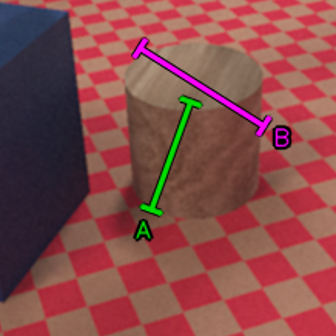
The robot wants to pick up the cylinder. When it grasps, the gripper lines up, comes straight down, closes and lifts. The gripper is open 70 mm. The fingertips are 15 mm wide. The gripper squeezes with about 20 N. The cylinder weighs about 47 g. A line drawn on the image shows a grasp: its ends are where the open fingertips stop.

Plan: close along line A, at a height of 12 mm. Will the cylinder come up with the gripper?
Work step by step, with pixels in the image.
Open fingertips: (151, 209) and (190, 101)
Way in: clear.
The fingers overlap it by 33 mm from their tips.
Width at the pads: 46 mm
Once gripped, the pads press on it head-on.
Weight: about 47 g
Center of mass: (194, 128), 8 mm horizontally from the middle of where it's gripped
The pads can hold that.
Answer: Yes
